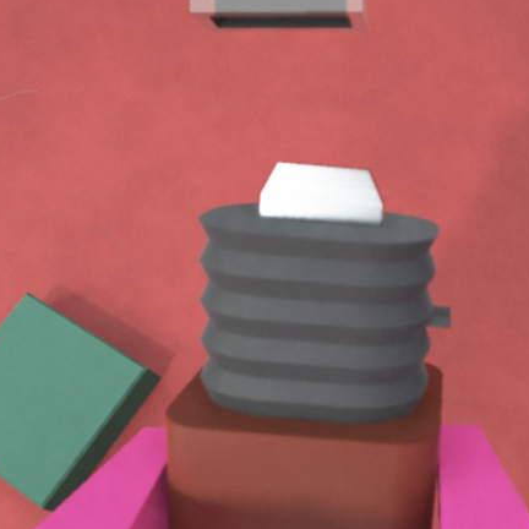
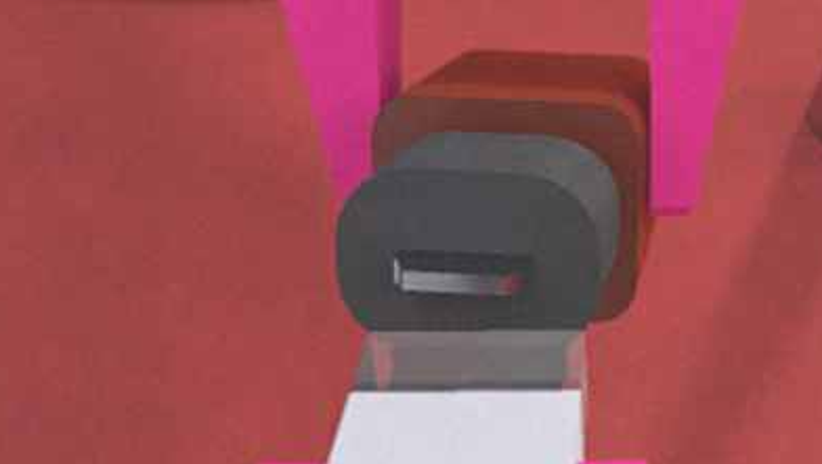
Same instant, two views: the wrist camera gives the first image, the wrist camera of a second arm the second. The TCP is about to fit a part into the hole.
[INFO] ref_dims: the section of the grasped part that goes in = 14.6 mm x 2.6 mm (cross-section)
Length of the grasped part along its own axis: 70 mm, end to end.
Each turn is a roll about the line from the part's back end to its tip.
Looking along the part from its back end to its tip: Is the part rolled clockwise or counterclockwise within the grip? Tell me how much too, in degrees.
counterclockwise, 2.1°
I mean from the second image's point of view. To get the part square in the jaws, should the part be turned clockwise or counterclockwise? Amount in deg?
counterclockwise, 2.1°
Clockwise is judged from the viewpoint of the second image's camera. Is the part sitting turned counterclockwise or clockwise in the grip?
clockwise
